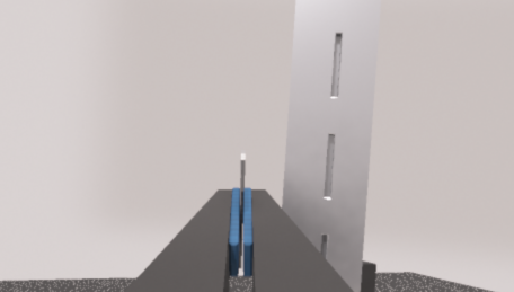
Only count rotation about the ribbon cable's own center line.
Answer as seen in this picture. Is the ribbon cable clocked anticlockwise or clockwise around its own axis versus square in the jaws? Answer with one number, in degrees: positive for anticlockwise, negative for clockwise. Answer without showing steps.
-1.9
